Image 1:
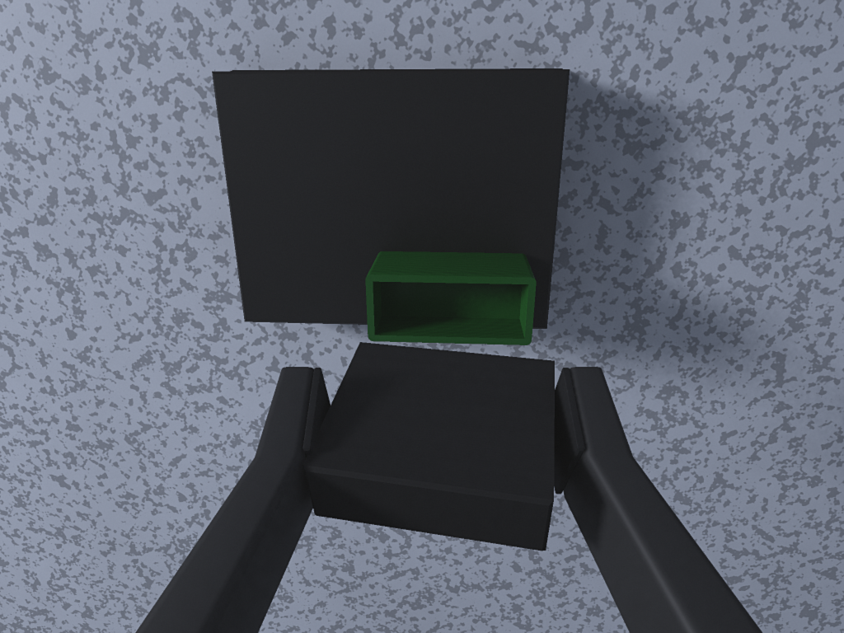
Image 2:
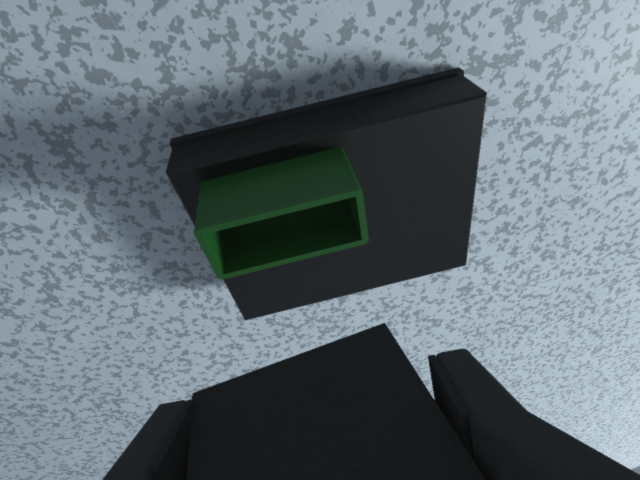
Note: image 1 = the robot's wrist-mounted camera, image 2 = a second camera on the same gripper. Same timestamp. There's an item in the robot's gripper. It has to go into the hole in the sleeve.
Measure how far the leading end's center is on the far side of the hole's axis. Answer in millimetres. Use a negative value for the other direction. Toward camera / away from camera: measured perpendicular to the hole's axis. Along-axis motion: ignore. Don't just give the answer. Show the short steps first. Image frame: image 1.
Image 1: leading end at (454, 373), hole at (449, 310)
Image 2: leading end at (299, 376), hole at (286, 237)
Let g be the gap along the axis, d the offset away from image 1's camera, and s the offset to the right in image 1
s ≈ 2.2 mm
In image 1 it looks 14.8 mm out along the axis: 0.36 g + 0.93 d - 0.02 s = 14.8
In image 2 it looks 32.4 mm out along the axis: 0.65 g - 0.76 d + 0.08 s = 32.4
Solving: g = 47.0 mm, d = -2.2 mm
=> -2.2
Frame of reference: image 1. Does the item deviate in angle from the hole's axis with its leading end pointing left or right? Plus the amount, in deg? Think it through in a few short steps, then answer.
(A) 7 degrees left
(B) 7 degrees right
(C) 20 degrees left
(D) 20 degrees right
Leading end at (454, 373)
30 mm back along its center line: (432, 474)
If it were straight, that would be at (452, 448)
The difference has a component of 19.9 px left
At about 5.28 px/mm, that's 19.9 / 5.28 = 3.8 mm
Its back end leans asin(3.8 / 30) = 7° that way, so its leading end points right
=> B
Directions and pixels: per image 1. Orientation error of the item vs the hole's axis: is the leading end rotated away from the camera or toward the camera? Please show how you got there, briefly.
If it were straight, the item would be seen about 28° from end-on
It's seen about 42° from end-on
Its back end leans 42 - 28 = 14° away from the camera, so its leading end points toward the camera
=> Toward
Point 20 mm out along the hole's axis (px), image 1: (448, 336)
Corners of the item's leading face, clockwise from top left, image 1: (364, 342), (551, 360), (545, 403), (369, 384)
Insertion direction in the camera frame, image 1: [0.07, -0.37, 0.93]
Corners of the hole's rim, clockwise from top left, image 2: (202, 234), (355, 196), (362, 239), (223, 274)
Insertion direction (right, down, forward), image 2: [-0.16, -0.65, 0.74]
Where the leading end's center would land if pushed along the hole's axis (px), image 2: (281, 244)
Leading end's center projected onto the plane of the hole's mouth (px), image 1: (456, 303)
